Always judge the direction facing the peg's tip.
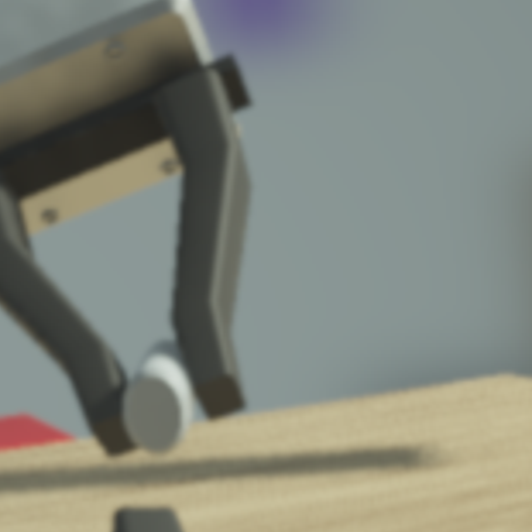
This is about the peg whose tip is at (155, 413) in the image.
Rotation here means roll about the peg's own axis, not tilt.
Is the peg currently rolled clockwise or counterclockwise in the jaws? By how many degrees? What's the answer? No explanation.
clockwise, 16°
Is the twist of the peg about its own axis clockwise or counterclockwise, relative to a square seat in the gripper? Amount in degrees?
clockwise, 16°
